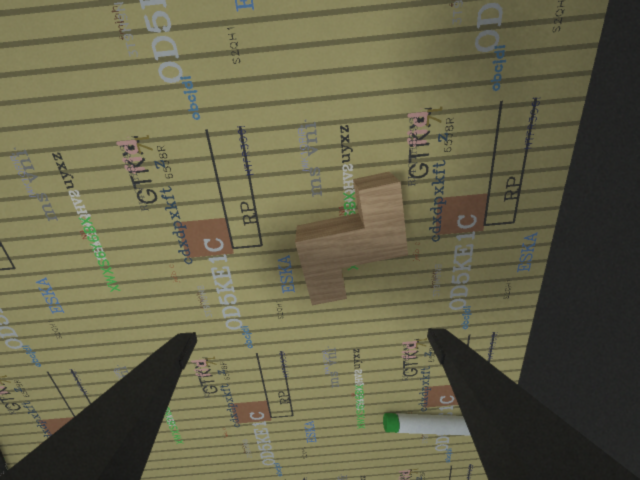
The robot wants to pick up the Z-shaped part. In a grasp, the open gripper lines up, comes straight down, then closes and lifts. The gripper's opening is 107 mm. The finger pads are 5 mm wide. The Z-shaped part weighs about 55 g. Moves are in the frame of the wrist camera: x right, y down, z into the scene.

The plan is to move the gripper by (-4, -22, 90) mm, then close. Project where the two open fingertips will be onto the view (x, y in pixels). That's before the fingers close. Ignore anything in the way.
(237, 270) and (380, 268)

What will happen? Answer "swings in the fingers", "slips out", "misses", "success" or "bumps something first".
success

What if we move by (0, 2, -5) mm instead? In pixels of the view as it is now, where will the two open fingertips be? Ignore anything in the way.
(192, 343) and (431, 339)

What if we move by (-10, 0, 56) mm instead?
(215, 309) and (381, 306)

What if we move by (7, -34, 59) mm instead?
(243, 256) and (407, 254)

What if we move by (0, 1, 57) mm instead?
(231, 310) and (397, 307)

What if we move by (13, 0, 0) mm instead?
(224, 336) and (454, 332)

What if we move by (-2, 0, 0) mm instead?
(192, 336) and (423, 332)

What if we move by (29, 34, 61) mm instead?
(277, 360) and (439, 357)

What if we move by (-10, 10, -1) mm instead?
(173, 359) and (405, 355)
